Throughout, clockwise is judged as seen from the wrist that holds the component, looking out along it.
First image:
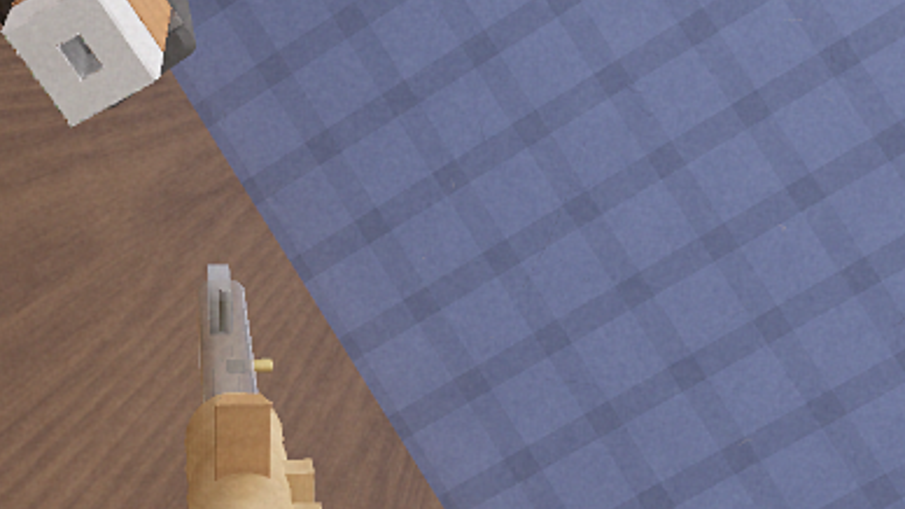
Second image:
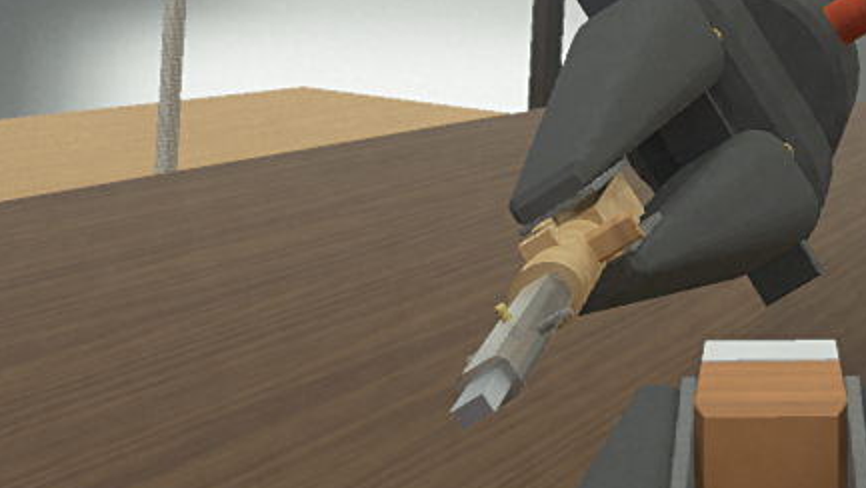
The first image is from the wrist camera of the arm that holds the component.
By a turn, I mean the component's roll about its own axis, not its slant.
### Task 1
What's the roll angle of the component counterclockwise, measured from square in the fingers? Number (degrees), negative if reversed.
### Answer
0.3
